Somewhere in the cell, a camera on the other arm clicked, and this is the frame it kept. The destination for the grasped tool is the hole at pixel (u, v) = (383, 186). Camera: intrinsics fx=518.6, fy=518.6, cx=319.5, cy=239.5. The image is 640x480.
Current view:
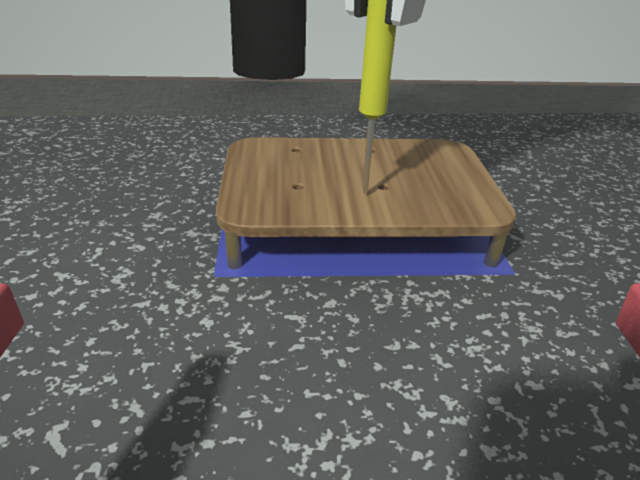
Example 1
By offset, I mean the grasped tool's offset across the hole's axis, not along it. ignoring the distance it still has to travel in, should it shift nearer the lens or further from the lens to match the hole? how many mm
further from the lens, 9 mm

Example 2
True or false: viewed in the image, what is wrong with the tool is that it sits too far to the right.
False

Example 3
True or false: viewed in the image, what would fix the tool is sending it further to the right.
True
